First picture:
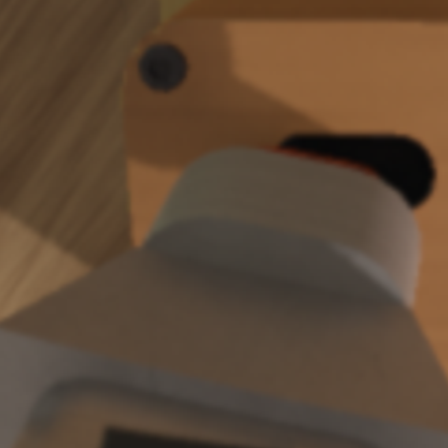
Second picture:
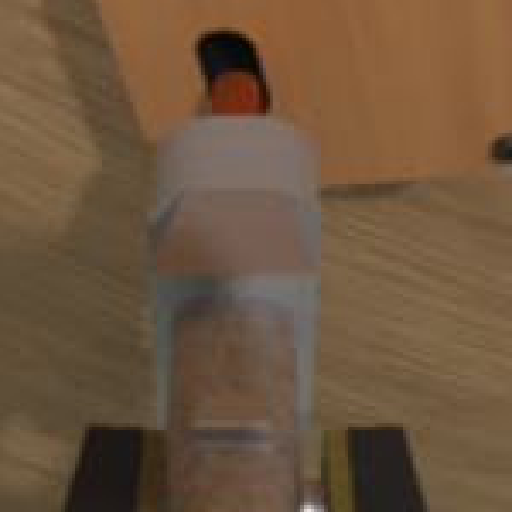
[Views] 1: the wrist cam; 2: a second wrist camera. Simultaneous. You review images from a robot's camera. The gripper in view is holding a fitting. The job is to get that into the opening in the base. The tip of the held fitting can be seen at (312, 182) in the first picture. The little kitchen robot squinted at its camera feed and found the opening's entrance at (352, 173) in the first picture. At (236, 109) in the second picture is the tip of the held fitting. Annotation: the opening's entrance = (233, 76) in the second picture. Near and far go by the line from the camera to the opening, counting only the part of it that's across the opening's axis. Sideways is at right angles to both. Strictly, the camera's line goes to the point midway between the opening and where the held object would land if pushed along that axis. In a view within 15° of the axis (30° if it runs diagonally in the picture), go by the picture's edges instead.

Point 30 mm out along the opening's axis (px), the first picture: (308, 277)
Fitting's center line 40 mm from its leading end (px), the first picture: (241, 399)
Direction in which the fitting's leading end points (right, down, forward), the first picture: [0.10, -0.38, 0.92]
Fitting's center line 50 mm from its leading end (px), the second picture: (233, 369)
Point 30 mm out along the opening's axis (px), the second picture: (199, 218)
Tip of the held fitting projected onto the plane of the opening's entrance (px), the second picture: (239, 94)
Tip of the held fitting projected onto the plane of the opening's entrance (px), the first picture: (317, 172)
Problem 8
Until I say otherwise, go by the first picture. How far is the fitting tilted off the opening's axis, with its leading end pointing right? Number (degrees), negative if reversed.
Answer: -3.8
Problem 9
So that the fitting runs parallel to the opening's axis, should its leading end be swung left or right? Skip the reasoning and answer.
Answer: Right
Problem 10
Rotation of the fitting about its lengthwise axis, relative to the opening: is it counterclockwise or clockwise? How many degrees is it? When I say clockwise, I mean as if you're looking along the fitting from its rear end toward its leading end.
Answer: Clockwise, 12.2°
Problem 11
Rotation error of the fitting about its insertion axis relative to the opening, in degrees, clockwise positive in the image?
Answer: +12.2
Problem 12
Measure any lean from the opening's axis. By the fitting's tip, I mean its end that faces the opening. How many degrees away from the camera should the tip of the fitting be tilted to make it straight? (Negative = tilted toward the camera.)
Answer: 7.4°
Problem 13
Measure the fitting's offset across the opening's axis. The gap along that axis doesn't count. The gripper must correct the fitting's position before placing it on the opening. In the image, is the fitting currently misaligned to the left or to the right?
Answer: To the left
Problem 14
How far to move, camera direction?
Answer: 1.7 mm toward the camera.
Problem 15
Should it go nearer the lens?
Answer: Yes
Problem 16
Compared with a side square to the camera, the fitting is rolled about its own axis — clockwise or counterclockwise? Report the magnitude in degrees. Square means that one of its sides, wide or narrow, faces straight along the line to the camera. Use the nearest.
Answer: Counterclockwise, 6.9°
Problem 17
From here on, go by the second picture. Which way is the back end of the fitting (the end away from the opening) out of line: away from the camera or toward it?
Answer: Toward it
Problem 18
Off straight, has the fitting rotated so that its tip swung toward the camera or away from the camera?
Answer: Away from the camera
